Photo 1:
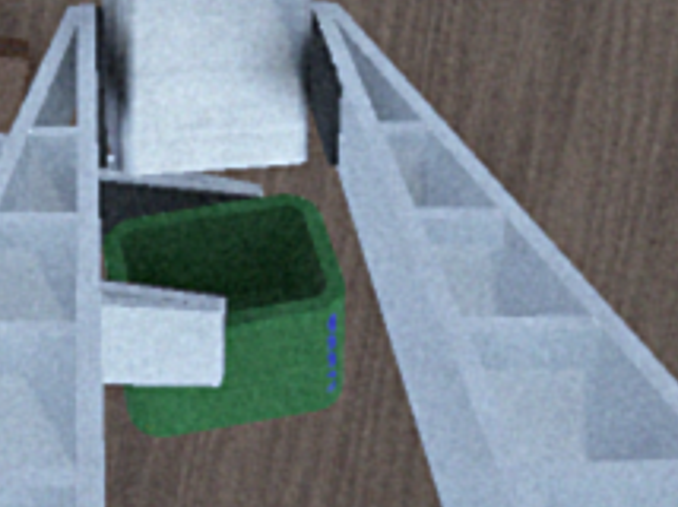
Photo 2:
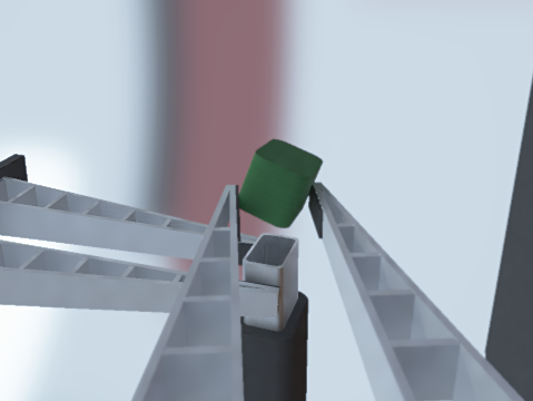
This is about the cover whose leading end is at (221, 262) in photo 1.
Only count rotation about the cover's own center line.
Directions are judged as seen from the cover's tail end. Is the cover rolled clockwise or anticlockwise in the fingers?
clockwise
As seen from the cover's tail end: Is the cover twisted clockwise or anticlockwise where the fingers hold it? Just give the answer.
clockwise
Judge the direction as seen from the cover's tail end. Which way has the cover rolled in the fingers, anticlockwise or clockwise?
clockwise
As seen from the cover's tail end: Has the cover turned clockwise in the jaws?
yes
